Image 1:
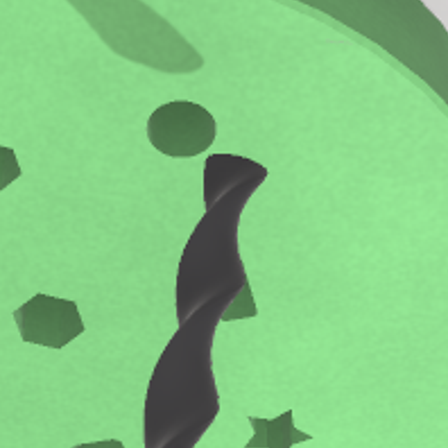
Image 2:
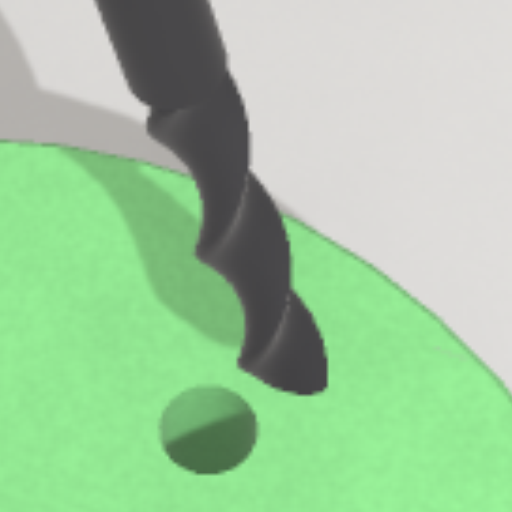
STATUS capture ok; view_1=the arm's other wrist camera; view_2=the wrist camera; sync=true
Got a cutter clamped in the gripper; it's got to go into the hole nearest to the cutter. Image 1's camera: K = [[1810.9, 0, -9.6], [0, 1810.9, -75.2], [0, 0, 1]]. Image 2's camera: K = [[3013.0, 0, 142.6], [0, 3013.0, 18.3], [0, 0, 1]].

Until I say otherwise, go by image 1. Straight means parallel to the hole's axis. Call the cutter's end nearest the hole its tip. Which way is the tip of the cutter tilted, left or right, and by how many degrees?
Right, 10 degrees
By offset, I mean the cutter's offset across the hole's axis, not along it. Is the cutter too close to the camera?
Yes.
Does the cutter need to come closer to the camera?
No.
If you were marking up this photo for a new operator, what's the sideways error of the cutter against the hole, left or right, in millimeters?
Right, 5 mm
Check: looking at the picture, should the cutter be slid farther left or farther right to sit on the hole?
Farther left
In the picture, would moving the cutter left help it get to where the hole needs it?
Yes
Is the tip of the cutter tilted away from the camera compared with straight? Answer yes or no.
no
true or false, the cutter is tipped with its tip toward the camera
true
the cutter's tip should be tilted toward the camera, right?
no
